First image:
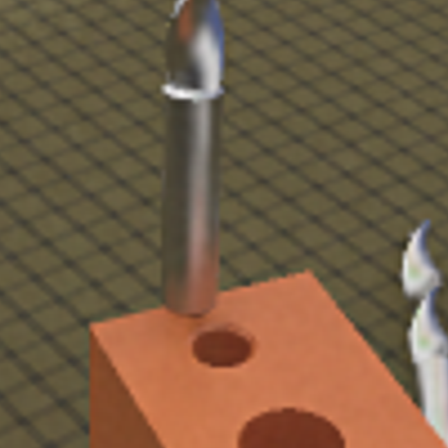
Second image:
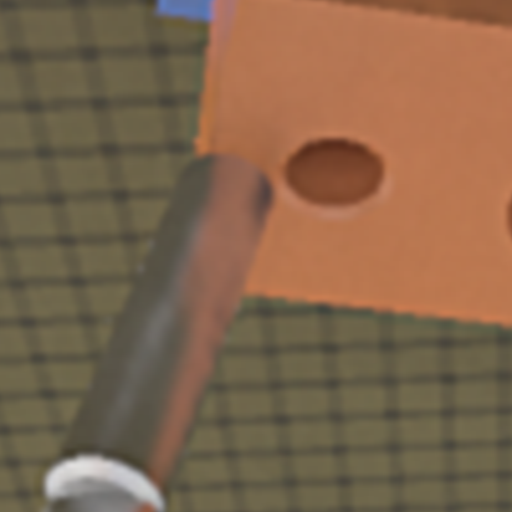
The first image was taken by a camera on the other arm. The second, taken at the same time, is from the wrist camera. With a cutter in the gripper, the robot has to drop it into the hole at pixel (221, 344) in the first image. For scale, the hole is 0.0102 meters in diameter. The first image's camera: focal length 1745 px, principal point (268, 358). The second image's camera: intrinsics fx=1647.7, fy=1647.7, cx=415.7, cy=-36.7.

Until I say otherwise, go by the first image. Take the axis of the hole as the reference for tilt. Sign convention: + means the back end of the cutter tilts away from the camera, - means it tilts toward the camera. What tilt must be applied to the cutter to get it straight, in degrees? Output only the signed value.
-12

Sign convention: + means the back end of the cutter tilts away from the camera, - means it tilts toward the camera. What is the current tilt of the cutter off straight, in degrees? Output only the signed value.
+12

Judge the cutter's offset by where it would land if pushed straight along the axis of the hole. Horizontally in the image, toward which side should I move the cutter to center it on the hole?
The right.

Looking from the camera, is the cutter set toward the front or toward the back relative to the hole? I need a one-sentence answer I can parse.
It is set toward the back.

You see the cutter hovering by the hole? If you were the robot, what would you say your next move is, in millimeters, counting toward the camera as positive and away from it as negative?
+9 mm
